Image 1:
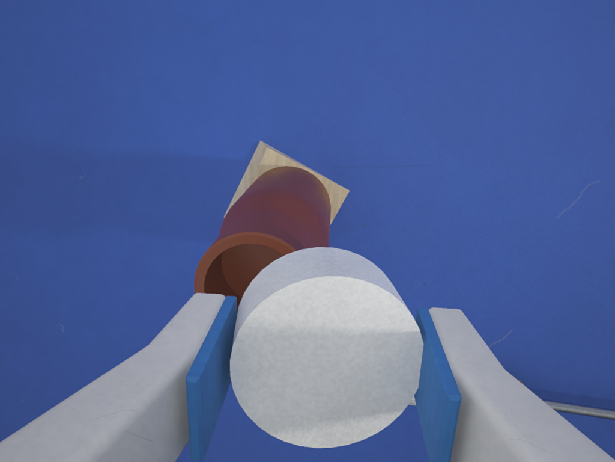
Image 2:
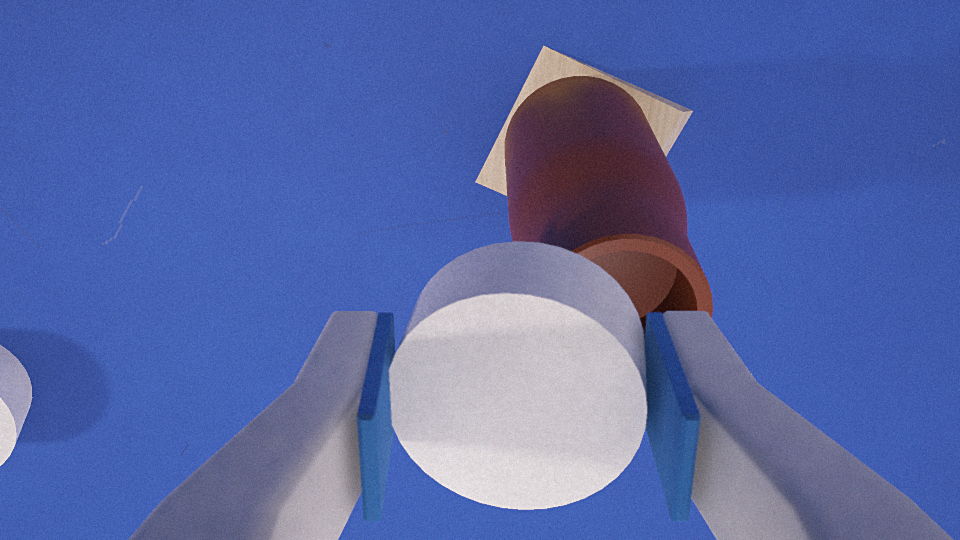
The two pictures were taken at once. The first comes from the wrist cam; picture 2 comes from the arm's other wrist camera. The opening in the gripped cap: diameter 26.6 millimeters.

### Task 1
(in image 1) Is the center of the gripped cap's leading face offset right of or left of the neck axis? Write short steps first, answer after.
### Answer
Leading end at (319, 325), neck at (253, 291)
Gap along the axis ≈ 10.2 mm
Pushed straight on, it lands at (321, 301)
Its miss has a component of 68.7 px right
Scale that way ≈ 4.8 px/mm
Offset = 68.7 / 4.8 = 14.3 mm
So: right

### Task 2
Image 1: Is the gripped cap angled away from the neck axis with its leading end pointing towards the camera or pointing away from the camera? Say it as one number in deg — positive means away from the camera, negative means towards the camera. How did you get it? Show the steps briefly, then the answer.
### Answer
Leading end at (319, 325)
10 mm back along its center line: (325, 354)
If it were straight, that would be at (317, 354)
The difference has a component of 1.8 px towards the camera
At about 5.32 px/mm, that's 1.8 / 5.32 = 0.3 mm
Its back end leans asin(0.3 / 10) = 2° that way, so its leading end points away from the camera
So: +2

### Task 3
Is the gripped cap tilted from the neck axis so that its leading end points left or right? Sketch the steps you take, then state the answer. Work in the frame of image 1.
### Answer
Leading end at (319, 325)
10 mm back along its center line: (325, 354)
If it were straight, that would be at (317, 354)
The difference has a component of 8.1 px right
At about 6.02 px/mm, that's 8.1 / 6.02 = 1.3 mm
Its back end leans asin(1.3 / 10) = 7° that way, so its leading end points left
So: left
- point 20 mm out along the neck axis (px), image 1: (232, 340)
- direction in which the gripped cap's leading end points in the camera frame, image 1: [-0.08, -0.29, 0.96]
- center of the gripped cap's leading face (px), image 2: (525, 346)
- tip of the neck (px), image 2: (623, 317)
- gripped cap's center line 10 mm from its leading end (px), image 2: (517, 390)
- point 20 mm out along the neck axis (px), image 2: (645, 398)
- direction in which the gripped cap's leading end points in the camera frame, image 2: [0.14, -0.46, 0.88]
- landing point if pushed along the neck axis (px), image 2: (522, 308)

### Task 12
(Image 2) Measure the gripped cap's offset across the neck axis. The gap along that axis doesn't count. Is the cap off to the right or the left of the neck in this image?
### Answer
The left

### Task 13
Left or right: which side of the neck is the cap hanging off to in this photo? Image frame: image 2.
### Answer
left
